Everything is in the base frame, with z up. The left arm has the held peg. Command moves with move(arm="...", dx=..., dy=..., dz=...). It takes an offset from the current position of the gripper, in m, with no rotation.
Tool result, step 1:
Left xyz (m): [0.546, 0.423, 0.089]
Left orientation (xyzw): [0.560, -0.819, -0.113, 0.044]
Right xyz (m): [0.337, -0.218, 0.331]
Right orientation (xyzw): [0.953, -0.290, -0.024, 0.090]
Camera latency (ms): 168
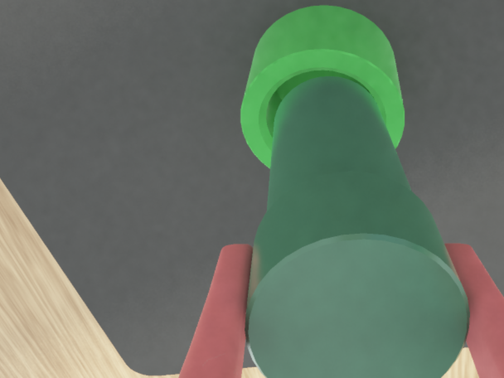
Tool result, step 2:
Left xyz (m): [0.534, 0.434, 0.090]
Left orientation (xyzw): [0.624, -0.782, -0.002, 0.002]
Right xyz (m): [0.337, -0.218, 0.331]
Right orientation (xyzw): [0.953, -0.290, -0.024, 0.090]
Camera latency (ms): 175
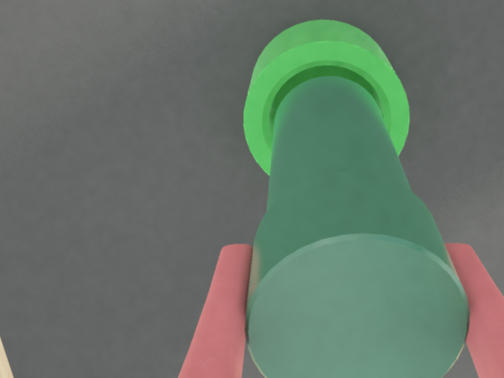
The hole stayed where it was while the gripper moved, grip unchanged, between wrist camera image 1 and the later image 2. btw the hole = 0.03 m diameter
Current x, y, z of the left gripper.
[0.534, 0.434, 0.090]

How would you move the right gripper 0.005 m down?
move(arm="right", dx=0.000, dy=0.000, dz=-0.005)

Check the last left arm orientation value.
[0.624, -0.782, -0.002, 0.002]
